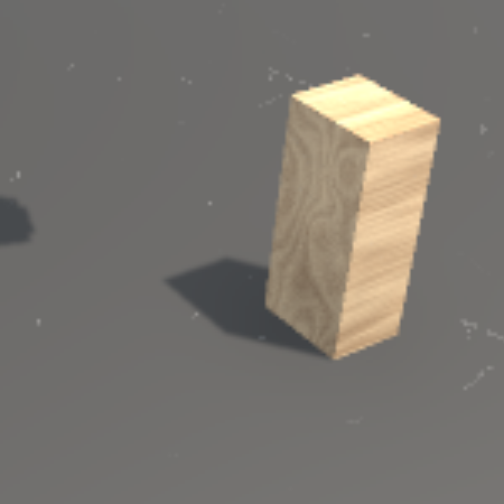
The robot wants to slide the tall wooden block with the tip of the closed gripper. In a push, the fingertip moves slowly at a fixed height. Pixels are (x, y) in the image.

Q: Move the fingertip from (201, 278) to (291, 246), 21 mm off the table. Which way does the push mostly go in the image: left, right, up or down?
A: right

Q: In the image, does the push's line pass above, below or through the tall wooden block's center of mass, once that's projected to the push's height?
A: Above it

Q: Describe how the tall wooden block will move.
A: It slides, and turns clockwise by about 35° (seen from above).
